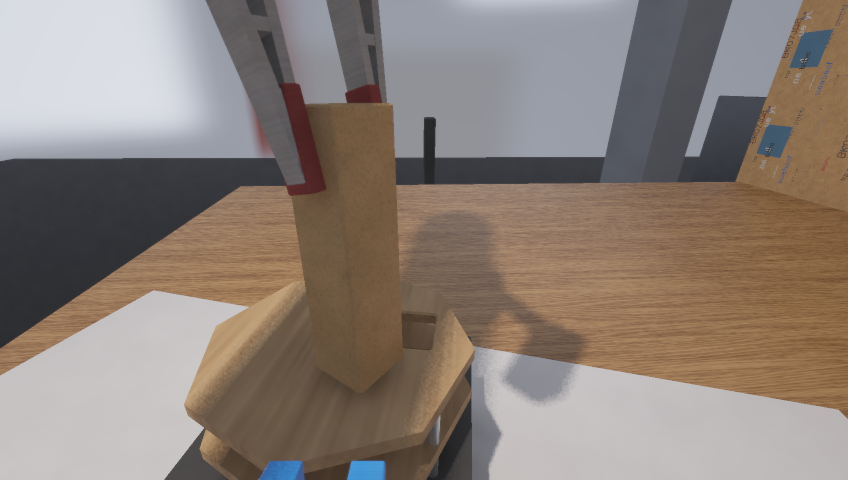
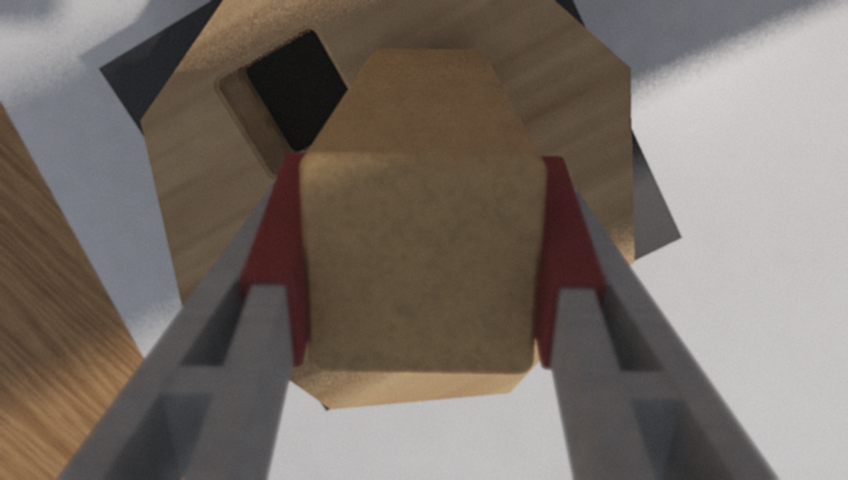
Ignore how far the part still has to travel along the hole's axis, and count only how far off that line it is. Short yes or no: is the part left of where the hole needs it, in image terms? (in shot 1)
Yes
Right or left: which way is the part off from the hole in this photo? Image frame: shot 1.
It's off to the left.
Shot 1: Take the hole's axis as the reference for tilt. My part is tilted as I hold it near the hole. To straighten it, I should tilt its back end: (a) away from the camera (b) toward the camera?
b
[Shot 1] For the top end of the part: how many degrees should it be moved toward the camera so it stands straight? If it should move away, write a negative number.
+2°
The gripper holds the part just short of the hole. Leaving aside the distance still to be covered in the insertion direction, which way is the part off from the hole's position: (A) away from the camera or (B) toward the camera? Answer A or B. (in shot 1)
B
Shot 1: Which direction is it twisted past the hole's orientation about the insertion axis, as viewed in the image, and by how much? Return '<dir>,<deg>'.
clockwise,29
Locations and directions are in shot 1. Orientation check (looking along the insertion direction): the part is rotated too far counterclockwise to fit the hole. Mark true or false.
False
